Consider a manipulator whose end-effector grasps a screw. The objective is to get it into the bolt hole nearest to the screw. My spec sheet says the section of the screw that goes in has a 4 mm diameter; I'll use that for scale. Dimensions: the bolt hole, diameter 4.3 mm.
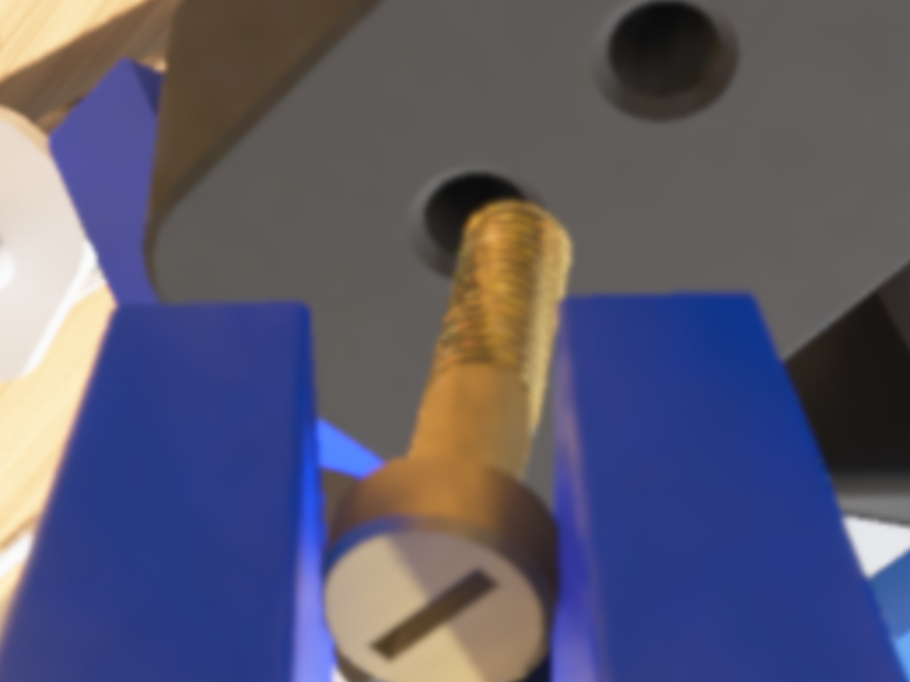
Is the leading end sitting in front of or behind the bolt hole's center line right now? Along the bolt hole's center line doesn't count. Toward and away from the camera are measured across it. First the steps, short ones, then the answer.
Leading end at (517, 244), bolt hole at (477, 226)
Gap along the axis ≈ 5.1 mm
Pushed straight in, it lands at (512, 166)
Its miss has a component of 57.9 px toward the viewer
Scale that way ≈ 21.44 px/mm
Offset = 57.9 / 21.44 = 2.7 mm
So: In front
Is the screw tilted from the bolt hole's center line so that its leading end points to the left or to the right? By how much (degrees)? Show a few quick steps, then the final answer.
Leading end at (517, 244)
20 mm back along its center line: (435, 604)
If it were straight, that would be at (542, 622)
The difference has a component of 105.3 px to the left
At about 32.09 px/mm, that's 105.3 / 32.09 = 3.3 mm
Its back end leans asin(3.3 / 20) = 9° that way, so its leading end points to the right
So: 9 degrees right
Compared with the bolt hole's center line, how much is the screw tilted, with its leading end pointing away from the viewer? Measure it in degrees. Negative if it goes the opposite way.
2
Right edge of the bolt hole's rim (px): (531, 223)
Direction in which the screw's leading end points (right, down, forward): [0.12, -0.68, 0.72]
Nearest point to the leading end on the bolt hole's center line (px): (480, 305)
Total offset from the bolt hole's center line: 3.1 mm
